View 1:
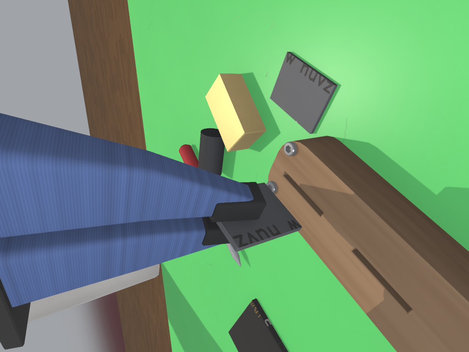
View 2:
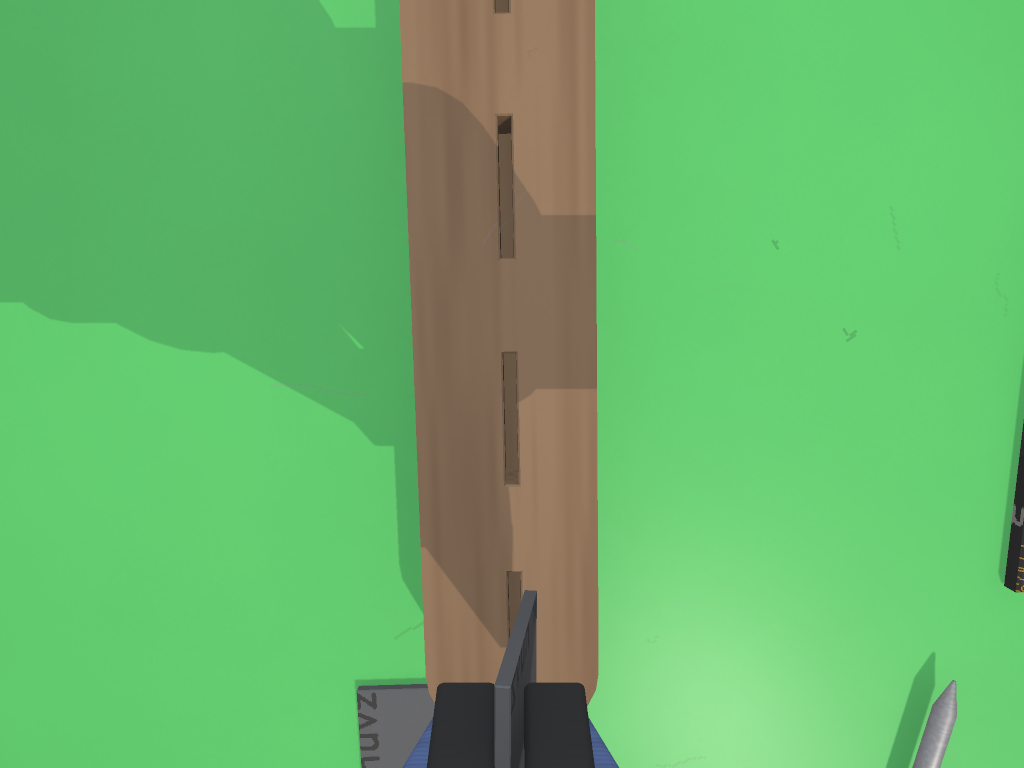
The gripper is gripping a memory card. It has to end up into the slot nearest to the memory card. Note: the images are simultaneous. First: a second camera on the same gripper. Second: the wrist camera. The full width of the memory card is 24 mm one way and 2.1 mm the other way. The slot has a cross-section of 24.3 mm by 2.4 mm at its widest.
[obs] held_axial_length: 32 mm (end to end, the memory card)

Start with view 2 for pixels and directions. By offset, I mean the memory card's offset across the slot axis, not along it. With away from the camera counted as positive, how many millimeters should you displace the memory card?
1 mm
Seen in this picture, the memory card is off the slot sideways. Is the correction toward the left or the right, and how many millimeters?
Toward the left, 3 mm
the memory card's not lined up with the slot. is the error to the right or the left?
to the right
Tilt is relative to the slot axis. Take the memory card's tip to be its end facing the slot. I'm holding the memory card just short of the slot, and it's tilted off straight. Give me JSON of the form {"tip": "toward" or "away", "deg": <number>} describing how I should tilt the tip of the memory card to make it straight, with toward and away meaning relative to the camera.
{"tip": "toward", "deg": 2}
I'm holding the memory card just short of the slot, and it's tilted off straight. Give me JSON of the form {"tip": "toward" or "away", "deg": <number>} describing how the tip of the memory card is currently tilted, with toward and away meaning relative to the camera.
{"tip": "away", "deg": 2}
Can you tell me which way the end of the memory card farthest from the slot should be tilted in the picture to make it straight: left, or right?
Right
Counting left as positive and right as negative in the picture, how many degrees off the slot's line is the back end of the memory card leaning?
8°
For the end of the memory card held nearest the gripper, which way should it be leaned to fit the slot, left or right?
right
